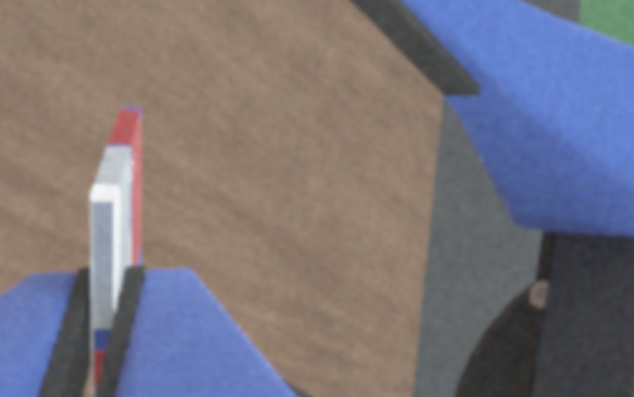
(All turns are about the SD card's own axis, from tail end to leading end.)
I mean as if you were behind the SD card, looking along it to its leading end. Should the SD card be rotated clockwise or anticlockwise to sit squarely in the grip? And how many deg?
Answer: 3 degrees anticlockwise
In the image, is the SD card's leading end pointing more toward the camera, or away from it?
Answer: away
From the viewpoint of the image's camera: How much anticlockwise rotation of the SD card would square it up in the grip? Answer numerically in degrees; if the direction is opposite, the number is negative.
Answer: +3
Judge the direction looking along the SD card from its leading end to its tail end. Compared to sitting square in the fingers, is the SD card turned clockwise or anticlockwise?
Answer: anticlockwise
